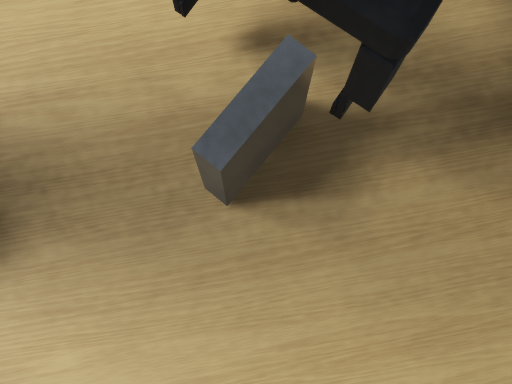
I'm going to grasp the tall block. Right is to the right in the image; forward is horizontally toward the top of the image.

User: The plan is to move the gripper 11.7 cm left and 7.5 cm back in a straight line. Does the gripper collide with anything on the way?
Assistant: Yes.
